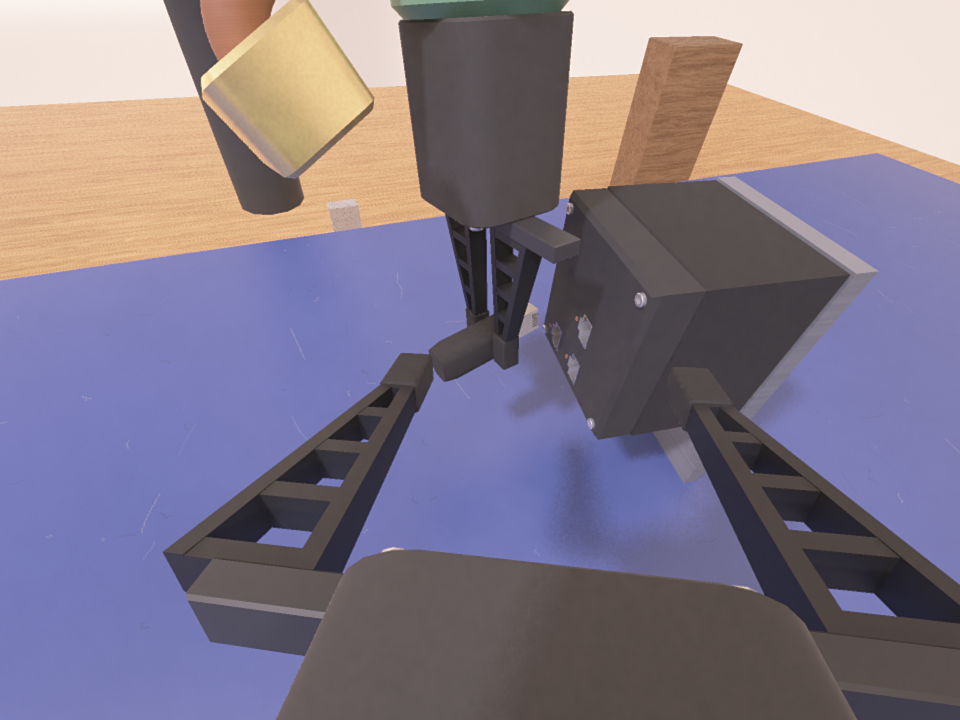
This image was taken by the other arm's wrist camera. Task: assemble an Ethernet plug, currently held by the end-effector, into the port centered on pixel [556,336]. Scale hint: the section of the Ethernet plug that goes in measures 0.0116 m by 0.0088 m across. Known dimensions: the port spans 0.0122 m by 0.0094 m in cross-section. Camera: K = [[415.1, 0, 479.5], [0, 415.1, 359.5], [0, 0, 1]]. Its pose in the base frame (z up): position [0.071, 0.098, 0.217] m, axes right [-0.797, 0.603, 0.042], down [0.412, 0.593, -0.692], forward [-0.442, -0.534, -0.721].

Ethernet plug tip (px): (534, 315)
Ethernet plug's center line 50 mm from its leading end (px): (448, 360)
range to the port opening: 21.3 cm
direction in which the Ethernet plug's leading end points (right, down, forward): [0.83, -0.45, 0.33]
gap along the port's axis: 11 mm
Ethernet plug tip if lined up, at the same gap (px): (536, 338)
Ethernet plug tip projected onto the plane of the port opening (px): (554, 312)
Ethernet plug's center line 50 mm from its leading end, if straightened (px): (434, 326)
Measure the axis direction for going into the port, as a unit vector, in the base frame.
[-0.91, 0.42, 0.00]
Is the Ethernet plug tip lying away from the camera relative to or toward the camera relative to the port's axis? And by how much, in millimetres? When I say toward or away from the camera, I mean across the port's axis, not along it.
toward, 1 mm
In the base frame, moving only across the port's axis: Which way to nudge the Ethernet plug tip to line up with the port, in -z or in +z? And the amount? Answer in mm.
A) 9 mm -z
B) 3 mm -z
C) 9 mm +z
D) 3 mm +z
A
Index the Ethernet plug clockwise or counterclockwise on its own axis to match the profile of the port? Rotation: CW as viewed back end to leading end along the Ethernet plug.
clockwise
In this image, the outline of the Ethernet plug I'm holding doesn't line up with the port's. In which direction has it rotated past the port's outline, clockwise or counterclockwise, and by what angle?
Counterclockwise, 7°.
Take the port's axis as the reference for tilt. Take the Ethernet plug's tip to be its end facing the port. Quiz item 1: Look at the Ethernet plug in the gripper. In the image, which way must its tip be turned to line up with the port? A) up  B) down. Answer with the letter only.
B
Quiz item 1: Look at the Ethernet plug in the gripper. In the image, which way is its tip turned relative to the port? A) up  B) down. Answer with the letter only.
A
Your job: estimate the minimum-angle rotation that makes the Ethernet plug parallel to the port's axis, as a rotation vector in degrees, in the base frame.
[-3, -6, -21]
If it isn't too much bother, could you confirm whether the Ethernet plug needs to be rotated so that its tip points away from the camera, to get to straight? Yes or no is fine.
No
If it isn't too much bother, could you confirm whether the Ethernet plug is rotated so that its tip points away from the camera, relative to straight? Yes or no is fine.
Yes
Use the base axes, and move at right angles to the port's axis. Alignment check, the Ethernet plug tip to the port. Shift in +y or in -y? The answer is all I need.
+y
